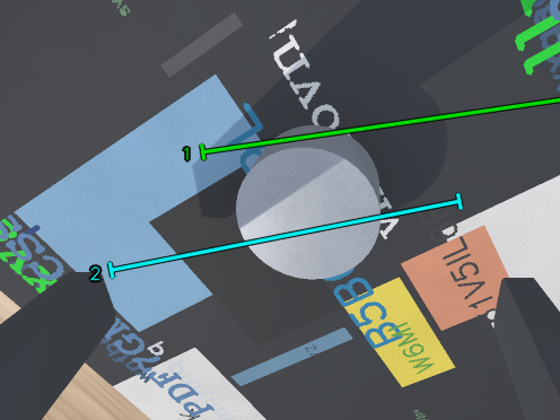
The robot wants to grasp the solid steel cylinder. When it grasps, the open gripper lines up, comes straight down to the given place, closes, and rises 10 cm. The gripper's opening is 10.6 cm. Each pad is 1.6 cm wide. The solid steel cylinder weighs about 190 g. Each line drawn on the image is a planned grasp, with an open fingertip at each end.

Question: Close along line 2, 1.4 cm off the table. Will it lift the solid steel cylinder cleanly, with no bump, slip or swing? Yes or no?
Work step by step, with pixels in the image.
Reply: Open fingertips: (111, 270) and (459, 201)
Way in: clear.
The fingers overlap it by 0.7 cm from their tips.
Width at the pads: 3.7 cm
Once gripped, the pads press on it head-on.
Weight: about 190 g
Center of mass: (312, 202), 0.7 cm horizontally from the middle of where it's gripped
The pads can hold that.
Answer: Yes
